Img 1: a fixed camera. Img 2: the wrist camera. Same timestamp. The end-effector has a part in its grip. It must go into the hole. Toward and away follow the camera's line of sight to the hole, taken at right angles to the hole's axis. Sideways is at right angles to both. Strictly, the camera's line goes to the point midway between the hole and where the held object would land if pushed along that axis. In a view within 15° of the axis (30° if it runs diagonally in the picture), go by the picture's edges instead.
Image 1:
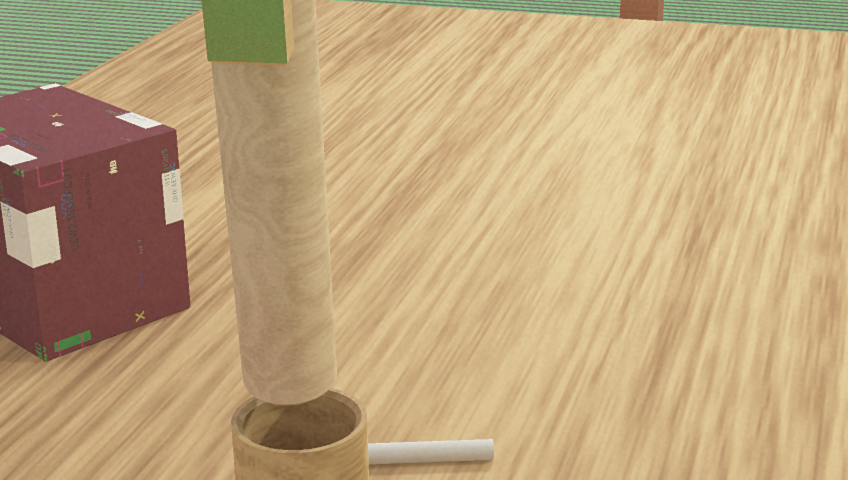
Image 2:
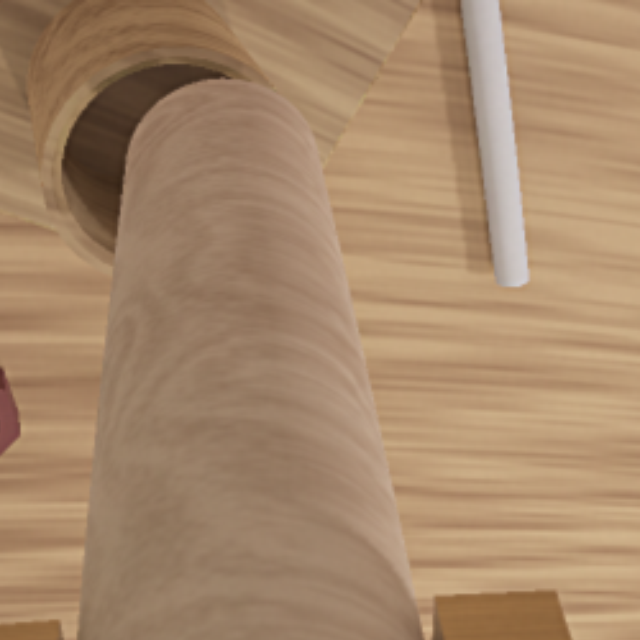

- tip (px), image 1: (290, 380)
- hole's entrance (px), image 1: (299, 417)
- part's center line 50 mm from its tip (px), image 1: (278, 233)
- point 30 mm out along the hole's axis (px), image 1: (294, 324)
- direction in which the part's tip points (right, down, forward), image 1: [0.02, 0.85, 0.52]
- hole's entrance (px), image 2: (172, 170)
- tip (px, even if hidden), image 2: (222, 162)
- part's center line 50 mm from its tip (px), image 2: (230, 318)
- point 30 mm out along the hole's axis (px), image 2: (204, 245)
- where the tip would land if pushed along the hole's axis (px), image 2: (212, 144)
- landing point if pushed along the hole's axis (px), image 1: (291, 406)
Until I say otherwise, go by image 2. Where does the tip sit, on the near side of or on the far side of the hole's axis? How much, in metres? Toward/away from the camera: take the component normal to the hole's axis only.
near side, 0.0011 m
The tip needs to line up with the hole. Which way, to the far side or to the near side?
far side
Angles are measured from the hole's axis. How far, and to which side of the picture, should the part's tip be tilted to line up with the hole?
8° to the left
